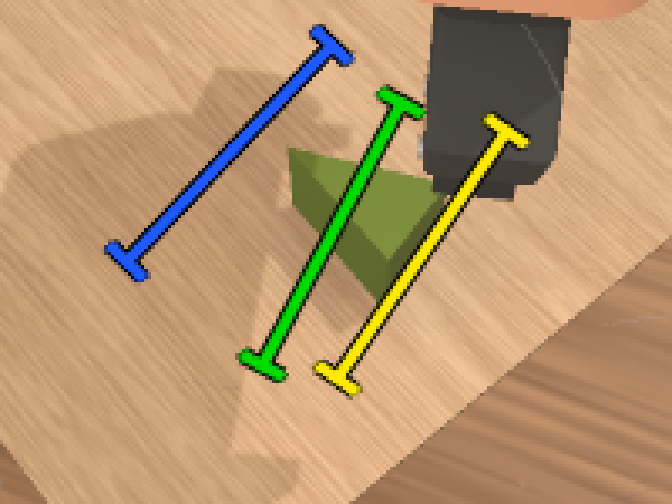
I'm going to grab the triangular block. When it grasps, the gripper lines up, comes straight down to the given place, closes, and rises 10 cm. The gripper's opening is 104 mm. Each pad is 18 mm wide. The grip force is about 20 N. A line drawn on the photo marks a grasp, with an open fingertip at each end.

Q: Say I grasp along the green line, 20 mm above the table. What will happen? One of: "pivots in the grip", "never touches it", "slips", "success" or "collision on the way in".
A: success
